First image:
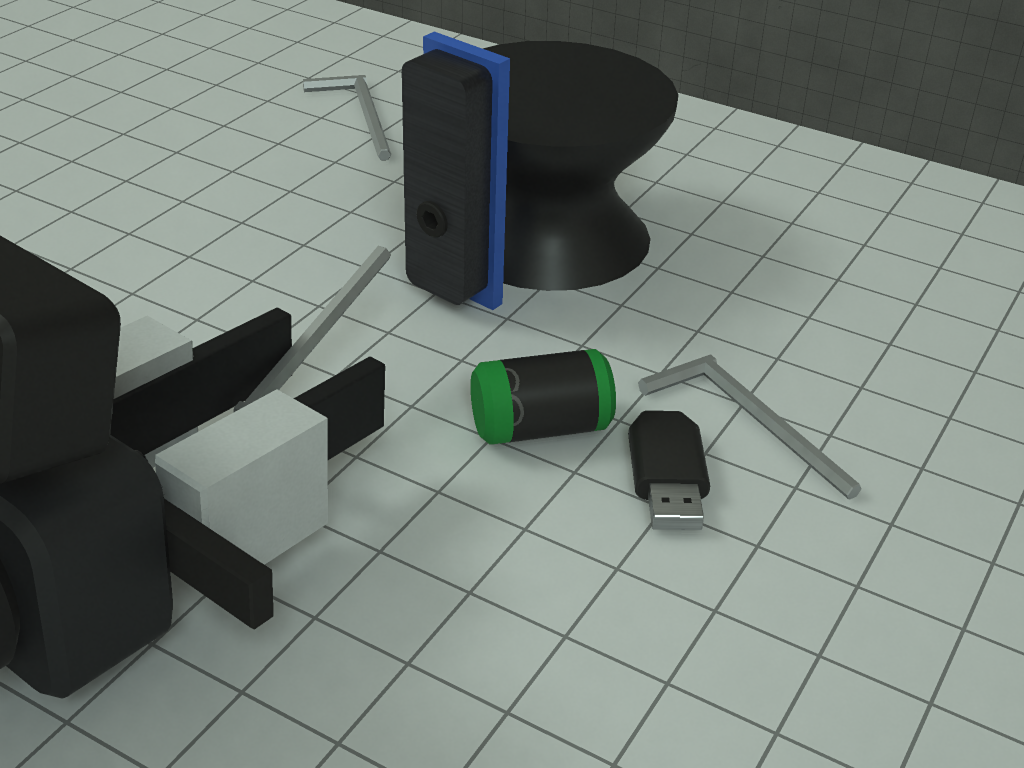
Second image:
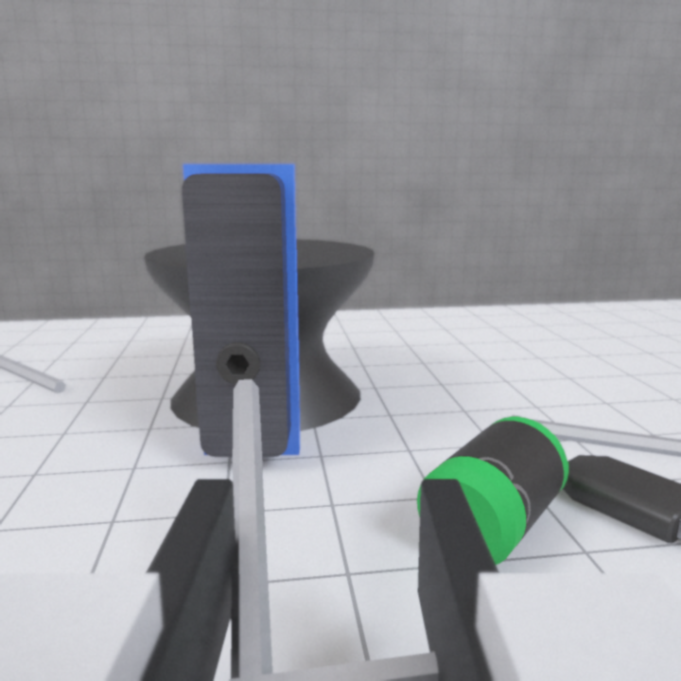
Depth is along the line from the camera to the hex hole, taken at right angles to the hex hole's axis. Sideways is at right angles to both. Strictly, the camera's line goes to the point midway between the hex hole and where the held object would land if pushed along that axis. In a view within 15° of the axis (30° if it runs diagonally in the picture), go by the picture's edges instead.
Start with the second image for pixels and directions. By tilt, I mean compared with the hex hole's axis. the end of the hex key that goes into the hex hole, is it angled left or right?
left

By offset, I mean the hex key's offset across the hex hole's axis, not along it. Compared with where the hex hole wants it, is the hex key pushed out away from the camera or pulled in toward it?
Pulled in

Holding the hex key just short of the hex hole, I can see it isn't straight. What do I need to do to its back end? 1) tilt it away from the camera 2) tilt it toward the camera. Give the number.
2

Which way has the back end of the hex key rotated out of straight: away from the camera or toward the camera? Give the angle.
Away from the camera, 9°

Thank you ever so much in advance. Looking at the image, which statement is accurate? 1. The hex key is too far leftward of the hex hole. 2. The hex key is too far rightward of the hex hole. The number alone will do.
2

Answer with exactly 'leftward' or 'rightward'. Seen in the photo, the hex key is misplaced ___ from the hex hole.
rightward
